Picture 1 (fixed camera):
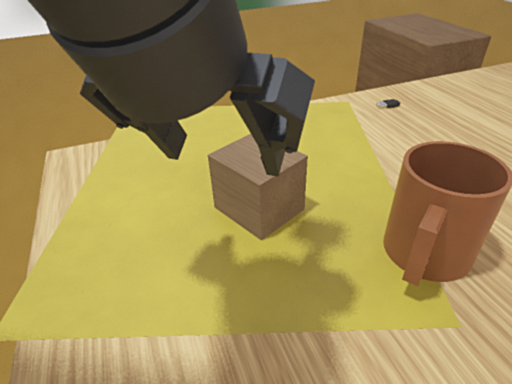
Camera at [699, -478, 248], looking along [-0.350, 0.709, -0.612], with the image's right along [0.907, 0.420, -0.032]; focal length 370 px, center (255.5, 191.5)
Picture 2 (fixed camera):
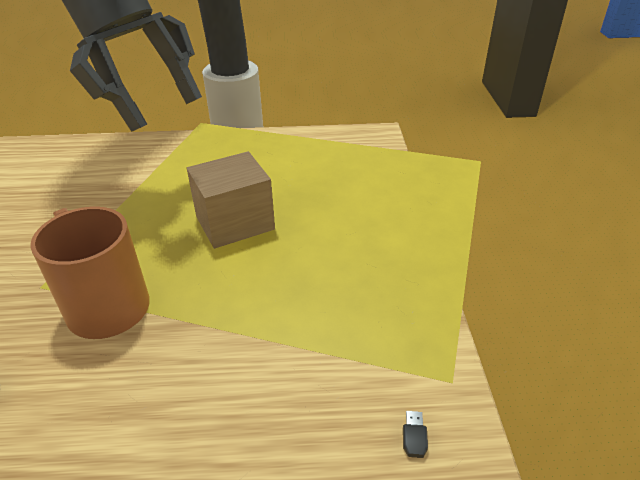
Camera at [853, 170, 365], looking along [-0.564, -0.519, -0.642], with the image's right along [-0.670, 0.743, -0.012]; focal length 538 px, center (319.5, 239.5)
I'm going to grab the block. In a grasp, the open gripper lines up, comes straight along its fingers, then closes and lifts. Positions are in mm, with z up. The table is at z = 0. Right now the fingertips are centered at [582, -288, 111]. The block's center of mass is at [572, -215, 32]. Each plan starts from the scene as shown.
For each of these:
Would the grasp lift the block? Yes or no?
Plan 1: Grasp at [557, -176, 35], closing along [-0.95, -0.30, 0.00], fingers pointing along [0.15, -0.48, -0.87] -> No
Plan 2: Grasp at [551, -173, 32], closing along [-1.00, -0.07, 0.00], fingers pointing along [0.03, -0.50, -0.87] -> No
